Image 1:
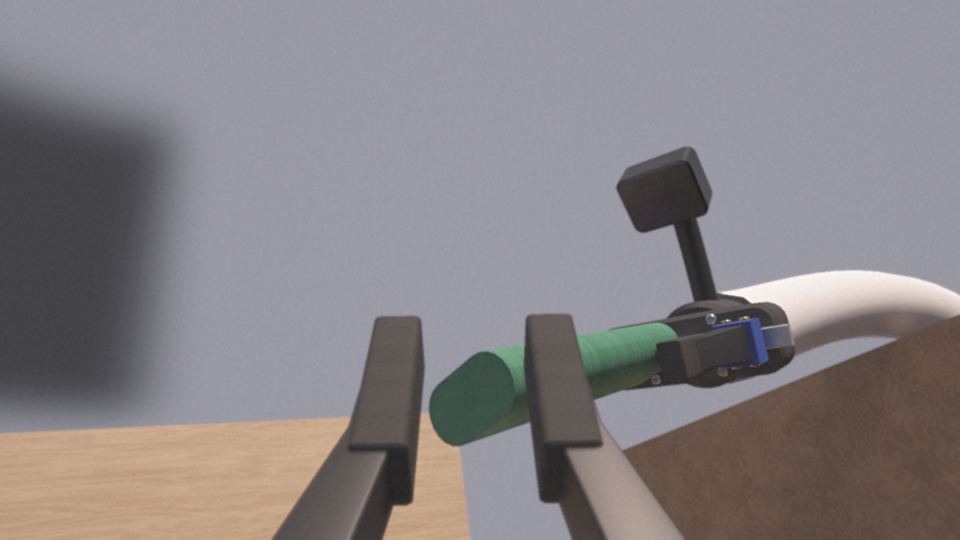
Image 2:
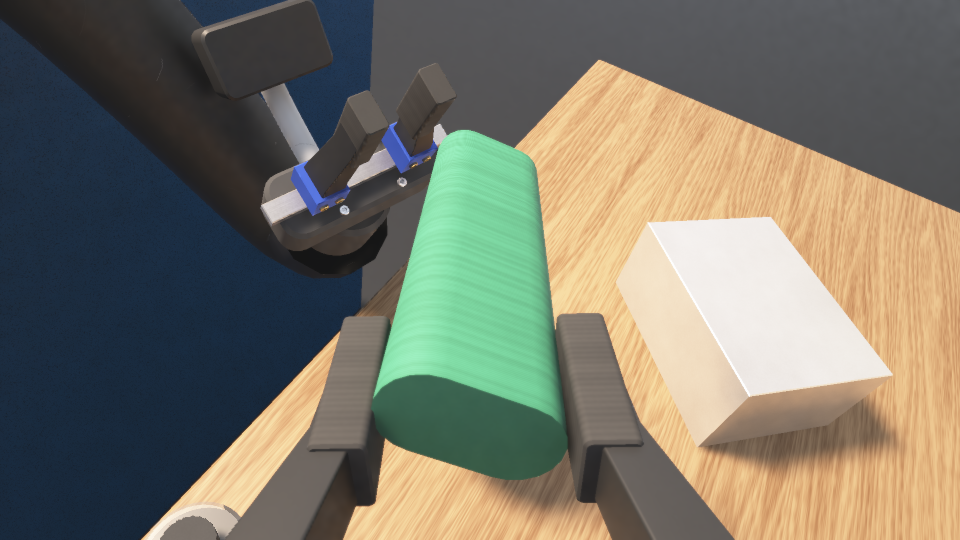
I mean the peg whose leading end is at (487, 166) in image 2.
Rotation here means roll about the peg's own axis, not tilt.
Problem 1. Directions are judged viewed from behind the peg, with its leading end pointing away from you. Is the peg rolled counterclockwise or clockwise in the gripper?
clockwise

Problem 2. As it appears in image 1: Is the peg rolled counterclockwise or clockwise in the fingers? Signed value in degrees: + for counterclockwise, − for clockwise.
23

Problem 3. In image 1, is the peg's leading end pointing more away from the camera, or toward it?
toward
